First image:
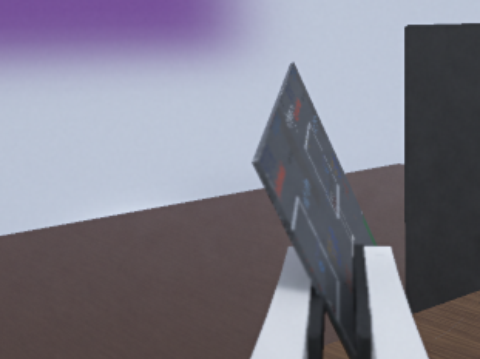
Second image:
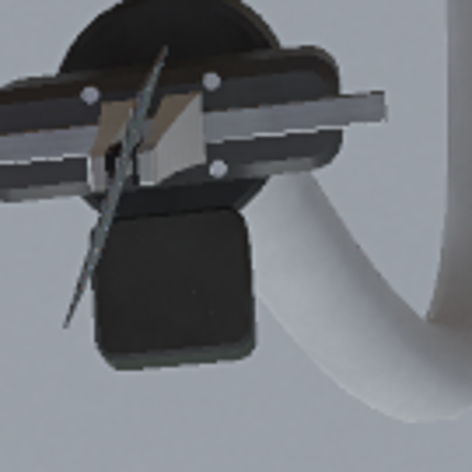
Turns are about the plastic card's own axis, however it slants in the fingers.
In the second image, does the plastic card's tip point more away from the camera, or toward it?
toward

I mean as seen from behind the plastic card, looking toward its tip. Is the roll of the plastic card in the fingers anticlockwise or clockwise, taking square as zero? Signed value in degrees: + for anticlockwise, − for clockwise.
23.9

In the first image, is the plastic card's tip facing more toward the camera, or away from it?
away

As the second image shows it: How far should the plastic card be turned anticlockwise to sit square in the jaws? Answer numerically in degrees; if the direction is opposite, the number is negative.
23.9

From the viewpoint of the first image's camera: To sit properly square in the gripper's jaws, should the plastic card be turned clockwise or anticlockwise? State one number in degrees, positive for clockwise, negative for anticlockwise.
23.9

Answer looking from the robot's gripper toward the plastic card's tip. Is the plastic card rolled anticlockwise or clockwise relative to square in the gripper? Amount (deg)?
anticlockwise, 23.9 degrees
